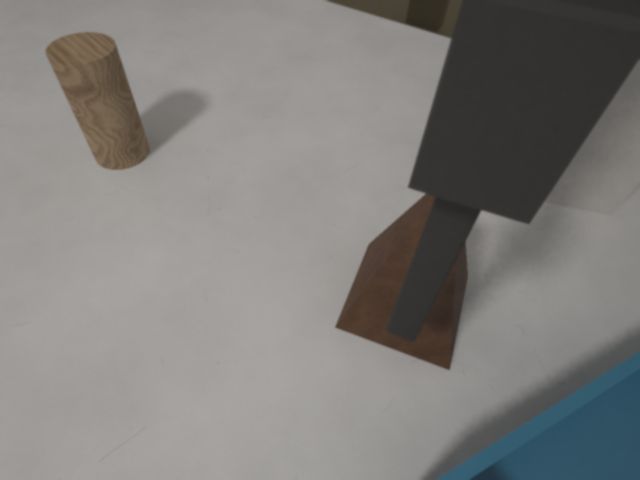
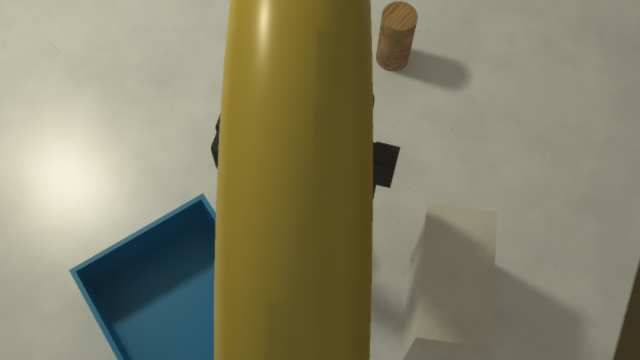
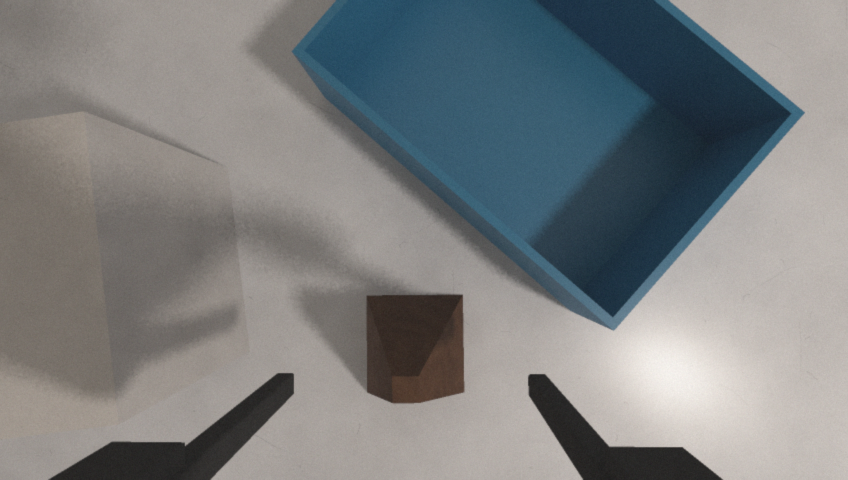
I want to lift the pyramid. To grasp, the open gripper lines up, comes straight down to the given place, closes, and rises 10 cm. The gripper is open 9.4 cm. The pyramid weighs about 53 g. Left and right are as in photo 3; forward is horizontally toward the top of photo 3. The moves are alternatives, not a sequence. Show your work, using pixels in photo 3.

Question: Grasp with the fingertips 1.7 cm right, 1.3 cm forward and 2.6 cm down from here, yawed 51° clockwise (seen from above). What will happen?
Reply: Open fingertips: (387, 259) and (514, 416)
Their height above the table: 3.7 cm
Way in: clear.
The fingers overlap it by 1.1 cm from their tips.
They meet a corner or a slope.
That's too steep for friction to hold.
Answer: It slips out as the fingers close.

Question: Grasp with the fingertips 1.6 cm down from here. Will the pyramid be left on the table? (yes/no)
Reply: Open fingertips: (307, 371) and (519, 372)
Their height above the table: 4.7 cm
Way in: clear.
The fingers overlap it by 2.5 cm from their tips.
Width at the pads: 2.4 cm
Once gripped, the pads press on it about 15° from head-on.
Weight: about 53 g
Center of mass: (412, 354), 0.1 cm horizontally from the middle of where it's gripped
The pads can hold that.
Answer: no

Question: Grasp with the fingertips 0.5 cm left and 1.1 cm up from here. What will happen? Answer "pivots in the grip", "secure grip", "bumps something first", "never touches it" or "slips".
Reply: Open fingertips: (271, 393) and (521, 394)
Their height above the table: 7.5 cm
Way in: clear.
Between the pads: nothing. They close 0.2 cm short of it.
Answer: never touches it

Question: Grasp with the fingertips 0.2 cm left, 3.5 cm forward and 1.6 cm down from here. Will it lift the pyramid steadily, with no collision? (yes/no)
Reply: Open fingertips: (303, 291) and (513, 291)
Their height above the table: 4.7 cm
Way in: clear.
Between the pads: nothing. They close 1.7 cm to the side of it.
Answer: no
